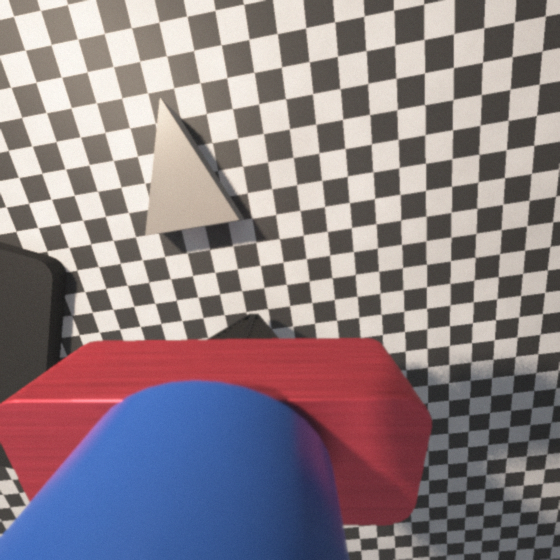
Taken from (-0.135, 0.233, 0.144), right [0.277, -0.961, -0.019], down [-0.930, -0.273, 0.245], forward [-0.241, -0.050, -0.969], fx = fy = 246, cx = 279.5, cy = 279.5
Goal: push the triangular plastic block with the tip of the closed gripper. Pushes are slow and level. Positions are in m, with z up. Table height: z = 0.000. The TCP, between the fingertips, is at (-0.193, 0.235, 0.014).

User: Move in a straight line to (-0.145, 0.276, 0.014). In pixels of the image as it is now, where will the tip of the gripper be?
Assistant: (200, 214)

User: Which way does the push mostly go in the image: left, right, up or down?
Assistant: up

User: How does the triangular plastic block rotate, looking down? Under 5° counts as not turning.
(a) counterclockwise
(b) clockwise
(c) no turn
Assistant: c

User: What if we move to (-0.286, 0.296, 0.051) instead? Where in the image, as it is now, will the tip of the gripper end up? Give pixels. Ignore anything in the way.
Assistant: (81, 479)

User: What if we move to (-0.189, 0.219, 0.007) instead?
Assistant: (283, 314)
